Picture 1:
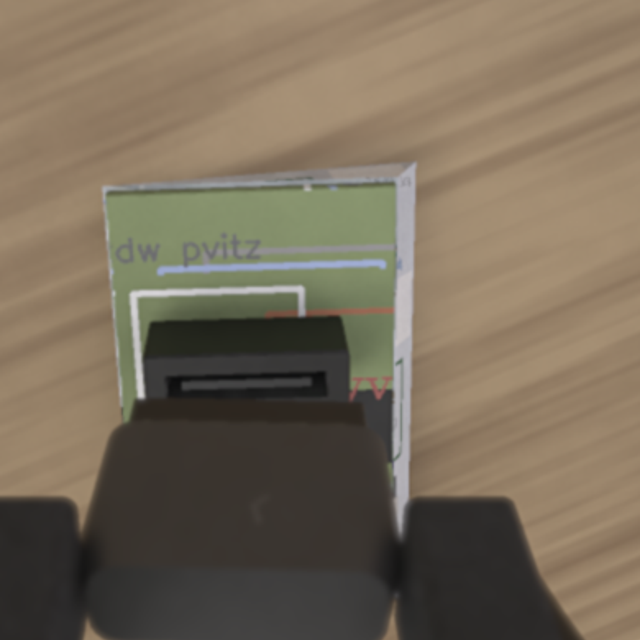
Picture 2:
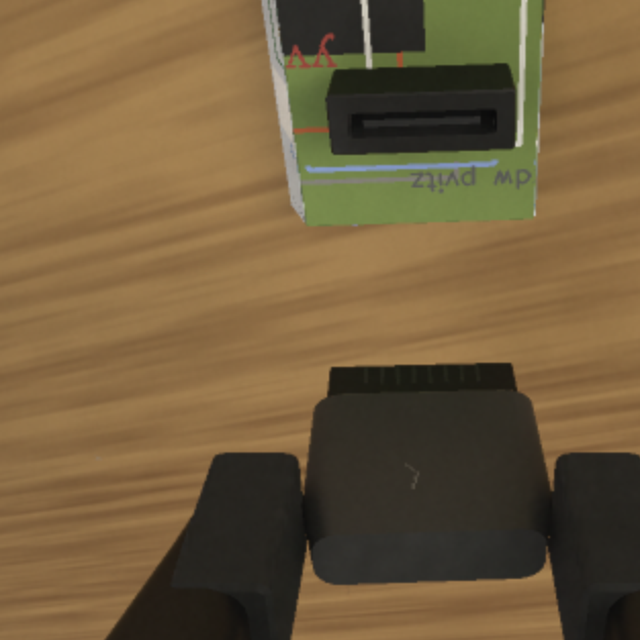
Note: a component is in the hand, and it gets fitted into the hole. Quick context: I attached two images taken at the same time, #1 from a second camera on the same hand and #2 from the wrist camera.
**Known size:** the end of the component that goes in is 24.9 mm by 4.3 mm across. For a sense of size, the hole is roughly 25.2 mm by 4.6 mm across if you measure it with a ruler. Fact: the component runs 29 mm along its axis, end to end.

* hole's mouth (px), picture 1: (246, 386)
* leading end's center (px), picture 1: (248, 415)
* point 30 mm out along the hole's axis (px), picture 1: (247, 507)
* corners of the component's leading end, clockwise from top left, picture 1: (133, 396), (363, 400), (362, 434), (135, 430)
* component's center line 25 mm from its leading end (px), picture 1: (239, 576)
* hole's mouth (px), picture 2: (422, 123)
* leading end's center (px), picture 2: (421, 375)
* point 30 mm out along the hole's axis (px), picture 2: (421, 215)
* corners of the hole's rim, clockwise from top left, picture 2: (346, 113), (496, 108), (496, 133), (348, 138)
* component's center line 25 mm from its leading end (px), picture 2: (428, 527)
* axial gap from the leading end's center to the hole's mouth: 40.5 mm
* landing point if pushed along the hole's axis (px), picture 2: (422, 221)
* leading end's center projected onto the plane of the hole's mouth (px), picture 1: (247, 269)
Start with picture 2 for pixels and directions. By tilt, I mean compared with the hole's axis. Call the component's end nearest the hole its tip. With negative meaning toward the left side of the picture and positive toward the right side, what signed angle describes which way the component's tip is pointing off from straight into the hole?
-1.9°
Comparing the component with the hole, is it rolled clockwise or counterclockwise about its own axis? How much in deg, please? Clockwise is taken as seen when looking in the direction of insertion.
clockwise, 2.0°
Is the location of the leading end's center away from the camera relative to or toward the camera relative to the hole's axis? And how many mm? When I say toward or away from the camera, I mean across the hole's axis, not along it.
away, 19.5 mm
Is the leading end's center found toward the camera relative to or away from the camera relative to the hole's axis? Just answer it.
away
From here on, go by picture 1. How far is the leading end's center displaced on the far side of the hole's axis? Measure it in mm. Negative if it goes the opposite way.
-19.5
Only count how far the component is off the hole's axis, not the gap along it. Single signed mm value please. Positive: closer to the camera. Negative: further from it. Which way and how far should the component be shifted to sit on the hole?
-19.5
